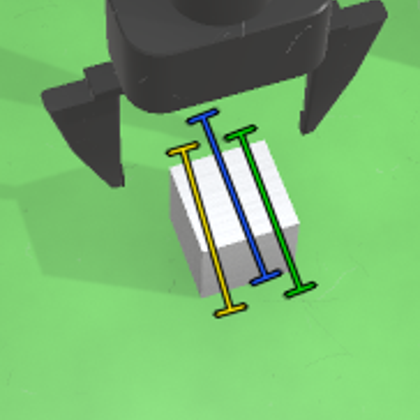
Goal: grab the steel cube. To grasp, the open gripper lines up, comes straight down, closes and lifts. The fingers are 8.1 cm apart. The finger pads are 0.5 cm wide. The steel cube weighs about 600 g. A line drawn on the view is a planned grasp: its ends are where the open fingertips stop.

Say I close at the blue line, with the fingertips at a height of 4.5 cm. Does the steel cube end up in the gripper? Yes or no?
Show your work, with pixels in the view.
Open fingertips: [202, 116] and [265, 277]
Way in: clear.
Between the pads: nothing. They close 0.3 cm short of it.
Answer: No
